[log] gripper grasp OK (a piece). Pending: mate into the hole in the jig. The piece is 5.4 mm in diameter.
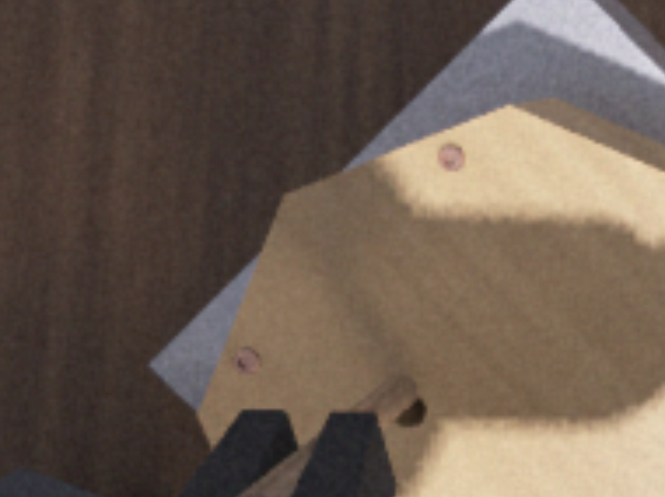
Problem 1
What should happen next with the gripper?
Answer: Tilt the piece's tail end 3 degrees left, pivoting on its tip. Move the piece 3.8 mm down in the image. Then guide it straight in.
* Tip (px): (401, 390)
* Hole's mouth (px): (407, 410)
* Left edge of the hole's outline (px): (389, 410)
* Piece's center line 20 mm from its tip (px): (351, 431)
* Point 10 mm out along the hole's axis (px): (381, 431)
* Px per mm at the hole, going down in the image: 6.1
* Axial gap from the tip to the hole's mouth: 1.6 mm
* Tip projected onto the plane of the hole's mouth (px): (405, 387)
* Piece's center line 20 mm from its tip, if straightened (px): (345, 432)
